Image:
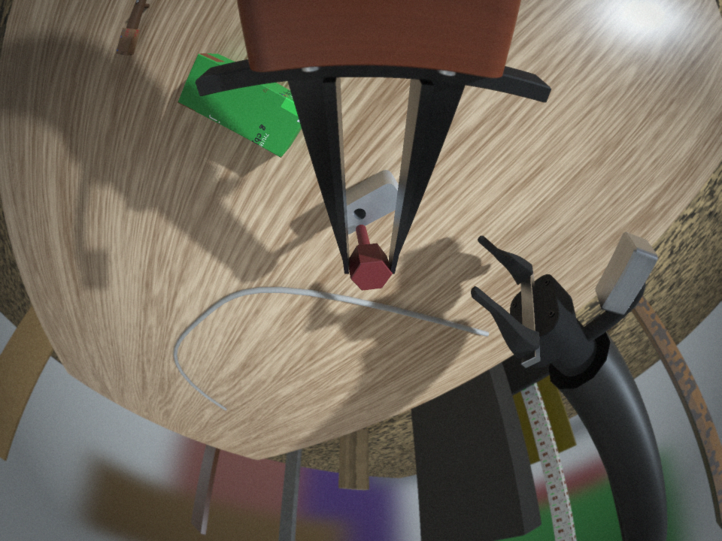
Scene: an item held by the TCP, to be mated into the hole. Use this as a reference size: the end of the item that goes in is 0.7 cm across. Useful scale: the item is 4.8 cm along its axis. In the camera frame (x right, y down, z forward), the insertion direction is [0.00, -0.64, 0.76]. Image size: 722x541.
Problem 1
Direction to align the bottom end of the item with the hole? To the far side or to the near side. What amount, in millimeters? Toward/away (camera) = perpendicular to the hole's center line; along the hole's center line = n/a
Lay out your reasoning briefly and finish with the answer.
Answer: Tip at (360, 228), hole at (359, 214)
Gap along the axis ≈ 3.2 mm
Pushed straight in, it lands at (360, 226)
Its miss has a component of 12.2 px to the far side
Scale that way ≈ 1.3 px/mm
Offset = 12.2 / 1.3 = 9.4 mm
Answer: 9.4 mm to the near side
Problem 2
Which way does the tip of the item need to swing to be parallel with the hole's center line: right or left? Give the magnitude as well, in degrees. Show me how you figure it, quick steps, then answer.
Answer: Tip at (360, 228)
30 mm back along its center line: (367, 256)
If it were straight, that would be at (360, 256)
The difference has a component of 6.3 px right
At about 1.73 px/mm, that's 6.3 / 1.73 = 3.6 mm
Its tail end leans asin(3.6 / 30) = 7° that way, so its tip points left
Answer: 7° right
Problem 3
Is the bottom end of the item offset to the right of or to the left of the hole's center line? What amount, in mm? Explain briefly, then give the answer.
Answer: Tip at (360, 228), hole at (359, 214)
Gap along the axis ≈ 3.2 mm
Pushed straight in, it lands at (360, 226)
Its miss has a component of 1.2 px right
Scale that way ≈ 1.51 px/mm
Offset = 1.2 / 1.51 = 0.8 mm
Answer: 0.8 mm right
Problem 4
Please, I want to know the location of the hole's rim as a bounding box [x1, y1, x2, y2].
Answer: [353, 208, 366, 219]
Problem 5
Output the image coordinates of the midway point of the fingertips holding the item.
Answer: (369, 268)
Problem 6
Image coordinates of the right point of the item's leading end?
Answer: (366, 228)
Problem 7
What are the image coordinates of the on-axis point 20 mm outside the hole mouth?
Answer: (359, 230)
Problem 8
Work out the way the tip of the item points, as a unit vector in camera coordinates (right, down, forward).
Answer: [-0.12, -0.64, 0.75]
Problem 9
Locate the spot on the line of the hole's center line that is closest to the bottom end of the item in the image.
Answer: (359, 216)
